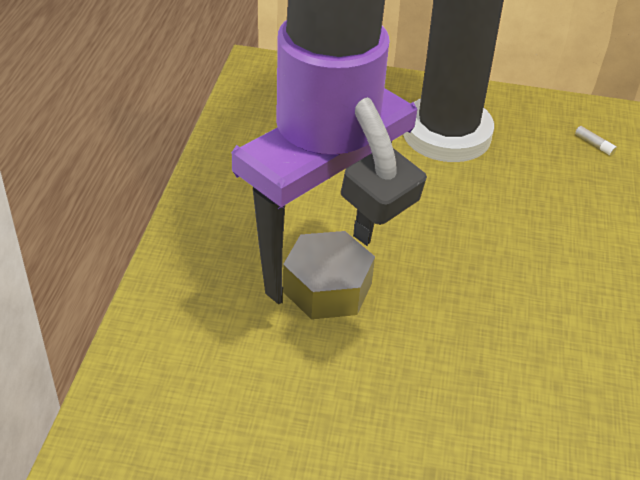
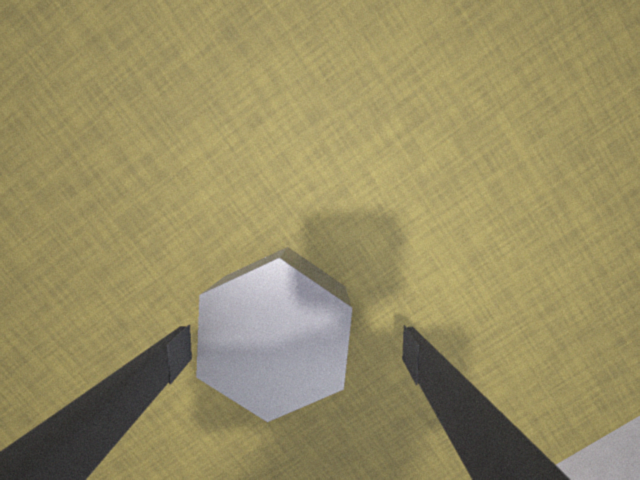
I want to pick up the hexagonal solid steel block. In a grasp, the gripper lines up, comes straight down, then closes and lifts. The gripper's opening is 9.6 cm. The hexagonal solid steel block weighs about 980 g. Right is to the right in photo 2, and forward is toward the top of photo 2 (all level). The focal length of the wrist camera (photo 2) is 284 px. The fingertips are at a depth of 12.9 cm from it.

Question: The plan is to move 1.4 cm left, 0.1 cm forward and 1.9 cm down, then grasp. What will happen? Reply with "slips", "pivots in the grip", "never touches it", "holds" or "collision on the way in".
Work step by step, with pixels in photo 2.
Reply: Open fingertips: (180, 322) and (365, 322)
Their height above the table: 1.1 cm
Way in: clear.
The fingers overlap it by 2.2 cm from their tips.
Width at the pads: 6.7 cm
Once gripped, the pads press on it head-on.
Weight: about 980 g
Center of mass: (278, 327), 0.0 cm horizontally from the middle of where it's gripped
The pads can hold that.
Answer: holds

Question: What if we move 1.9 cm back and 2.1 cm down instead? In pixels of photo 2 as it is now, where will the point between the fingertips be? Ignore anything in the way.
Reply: (300, 356)

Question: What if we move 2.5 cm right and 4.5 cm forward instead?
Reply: (352, 244)

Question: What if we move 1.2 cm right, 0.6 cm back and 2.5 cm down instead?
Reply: (322, 330)
